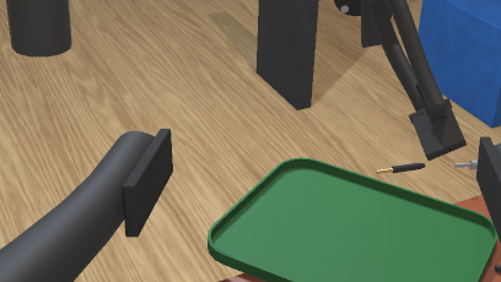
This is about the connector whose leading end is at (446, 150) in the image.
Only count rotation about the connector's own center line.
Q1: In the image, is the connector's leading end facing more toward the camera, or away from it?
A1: Toward

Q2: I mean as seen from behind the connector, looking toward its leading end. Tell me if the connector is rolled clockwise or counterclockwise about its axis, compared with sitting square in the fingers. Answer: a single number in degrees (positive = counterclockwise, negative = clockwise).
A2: -20

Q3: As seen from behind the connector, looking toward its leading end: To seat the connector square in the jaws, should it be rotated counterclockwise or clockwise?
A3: Counterclockwise
